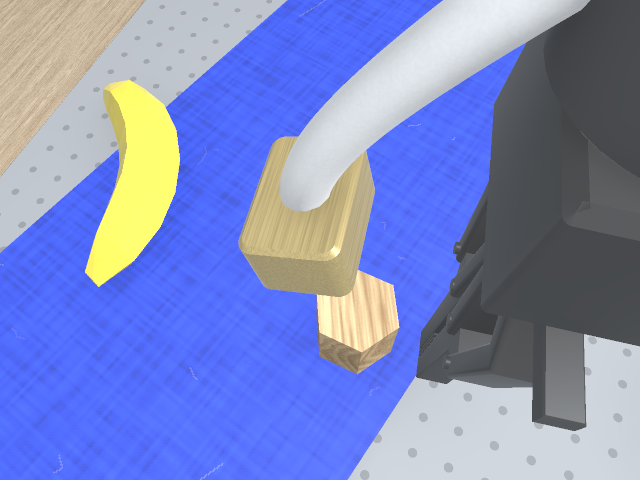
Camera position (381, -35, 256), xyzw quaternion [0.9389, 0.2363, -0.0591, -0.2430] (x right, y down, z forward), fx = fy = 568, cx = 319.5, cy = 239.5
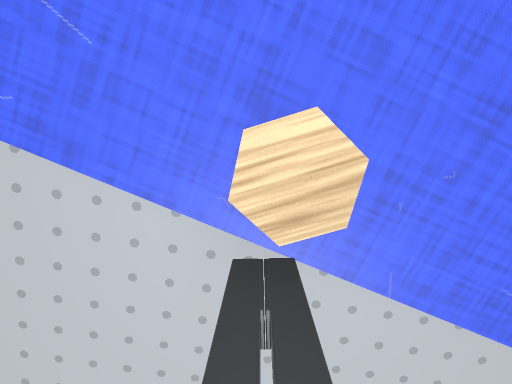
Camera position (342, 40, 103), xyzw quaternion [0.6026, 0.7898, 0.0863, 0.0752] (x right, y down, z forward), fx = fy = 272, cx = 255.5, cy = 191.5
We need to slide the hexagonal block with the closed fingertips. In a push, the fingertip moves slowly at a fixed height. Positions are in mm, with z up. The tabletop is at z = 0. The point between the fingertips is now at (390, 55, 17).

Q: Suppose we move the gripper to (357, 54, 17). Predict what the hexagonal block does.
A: It slides along with almost no turn.
